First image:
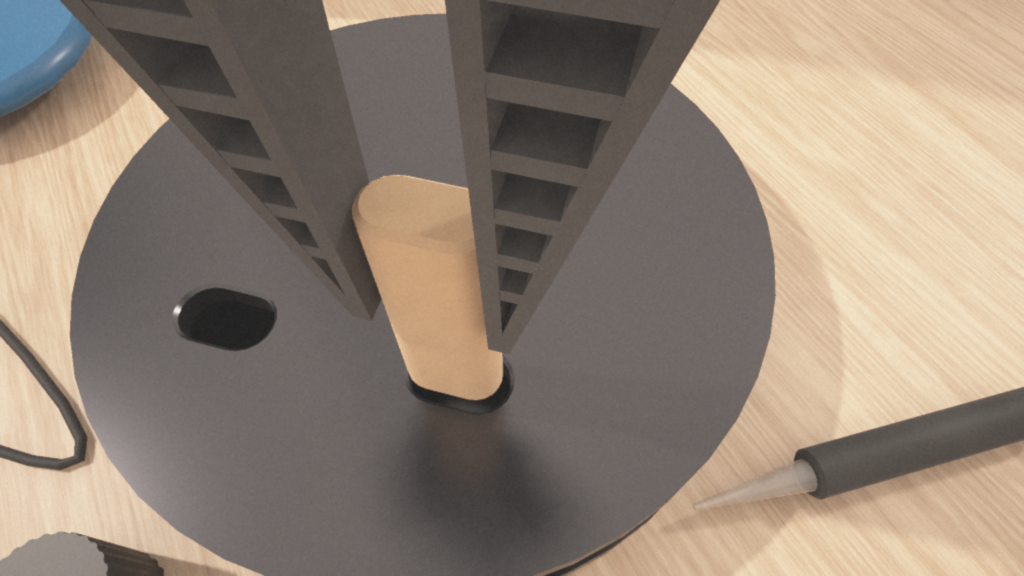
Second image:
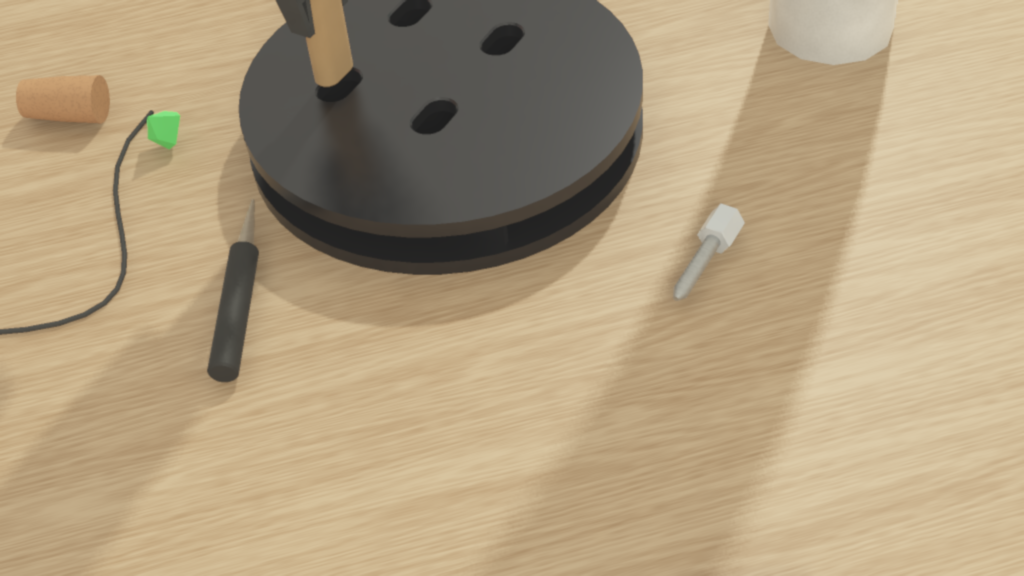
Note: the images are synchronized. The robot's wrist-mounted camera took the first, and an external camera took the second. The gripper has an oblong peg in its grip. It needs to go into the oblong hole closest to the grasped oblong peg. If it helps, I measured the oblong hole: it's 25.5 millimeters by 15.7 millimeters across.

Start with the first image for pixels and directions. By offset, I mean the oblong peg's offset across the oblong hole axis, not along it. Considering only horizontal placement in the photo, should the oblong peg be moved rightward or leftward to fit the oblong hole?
It should be moved rightward.
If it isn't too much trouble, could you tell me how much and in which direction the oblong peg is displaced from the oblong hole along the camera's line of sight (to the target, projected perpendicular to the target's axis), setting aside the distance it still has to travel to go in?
1.4 mm toward the camera
